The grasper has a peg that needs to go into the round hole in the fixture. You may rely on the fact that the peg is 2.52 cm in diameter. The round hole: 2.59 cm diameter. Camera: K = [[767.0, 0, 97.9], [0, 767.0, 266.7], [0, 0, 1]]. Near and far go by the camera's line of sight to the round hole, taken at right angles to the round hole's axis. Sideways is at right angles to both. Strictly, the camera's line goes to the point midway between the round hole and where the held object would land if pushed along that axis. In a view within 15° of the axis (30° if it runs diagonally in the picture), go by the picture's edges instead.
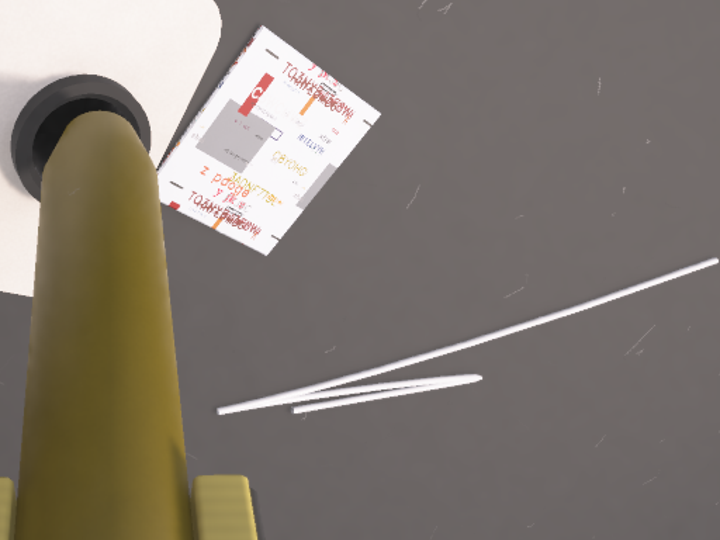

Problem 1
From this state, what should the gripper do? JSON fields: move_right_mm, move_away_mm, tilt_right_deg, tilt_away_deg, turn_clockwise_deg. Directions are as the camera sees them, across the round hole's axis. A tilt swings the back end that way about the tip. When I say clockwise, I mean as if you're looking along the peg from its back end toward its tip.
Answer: {"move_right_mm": -3.9, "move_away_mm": 5.7, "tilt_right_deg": 19, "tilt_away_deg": 1, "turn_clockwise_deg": 0}
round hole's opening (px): [84, 150]
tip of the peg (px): [99, 143]
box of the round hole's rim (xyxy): [33, 101, 134, 196]
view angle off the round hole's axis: 31°
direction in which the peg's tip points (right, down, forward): [-0.01, -0.69, 0.72]
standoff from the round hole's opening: 0.011 m
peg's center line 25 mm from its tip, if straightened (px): [136, 194]
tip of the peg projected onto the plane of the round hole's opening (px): [86, 124]
